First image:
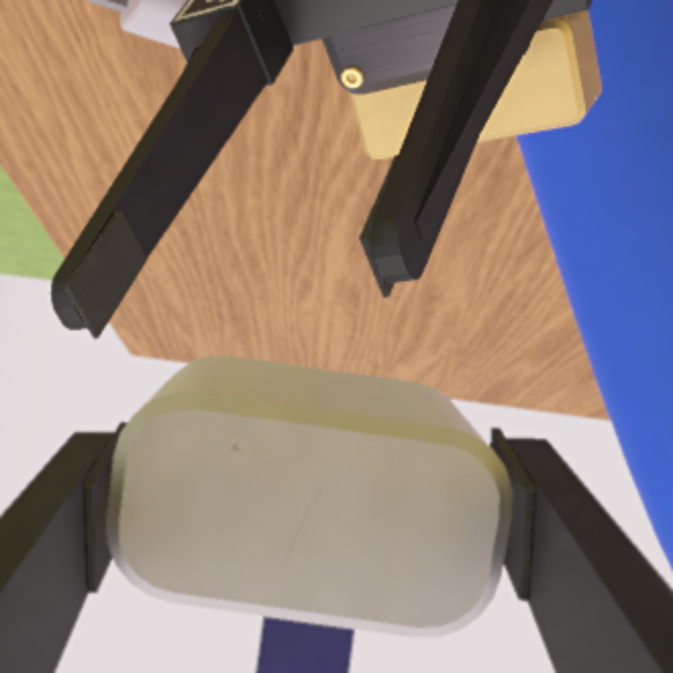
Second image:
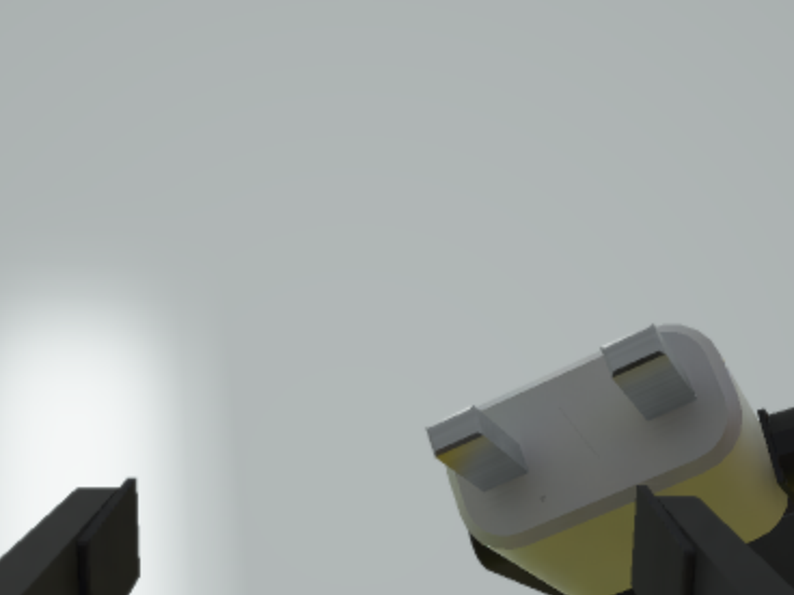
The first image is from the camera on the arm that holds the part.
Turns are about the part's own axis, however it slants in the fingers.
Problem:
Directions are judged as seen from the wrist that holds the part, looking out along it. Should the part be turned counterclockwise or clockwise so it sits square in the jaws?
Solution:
Counterclockwise
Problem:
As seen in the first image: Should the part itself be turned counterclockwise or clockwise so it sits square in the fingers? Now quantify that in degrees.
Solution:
7° counterclockwise
